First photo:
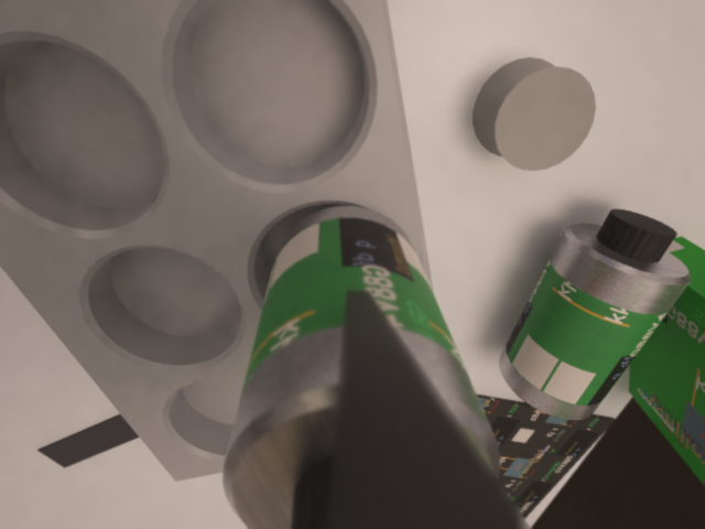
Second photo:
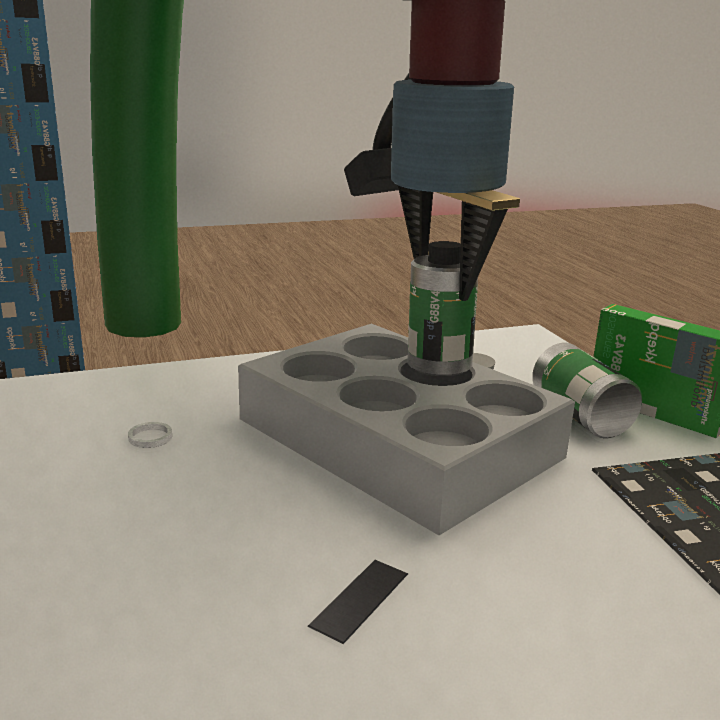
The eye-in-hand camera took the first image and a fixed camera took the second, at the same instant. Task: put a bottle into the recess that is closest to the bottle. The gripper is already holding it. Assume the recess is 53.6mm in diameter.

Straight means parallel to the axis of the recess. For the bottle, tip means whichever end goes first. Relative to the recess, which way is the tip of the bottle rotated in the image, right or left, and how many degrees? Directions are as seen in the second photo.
Right, 2 degrees
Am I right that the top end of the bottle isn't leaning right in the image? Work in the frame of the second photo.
Yes
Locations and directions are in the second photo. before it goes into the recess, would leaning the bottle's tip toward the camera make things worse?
yes
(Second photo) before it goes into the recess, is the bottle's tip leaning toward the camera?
yes
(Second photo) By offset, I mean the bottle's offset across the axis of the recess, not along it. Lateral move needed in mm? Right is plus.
-2.1 mm
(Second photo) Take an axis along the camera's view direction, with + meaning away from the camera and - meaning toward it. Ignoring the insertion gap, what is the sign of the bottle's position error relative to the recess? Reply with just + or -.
+
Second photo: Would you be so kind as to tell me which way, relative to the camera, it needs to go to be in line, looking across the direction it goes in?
Toward the camera
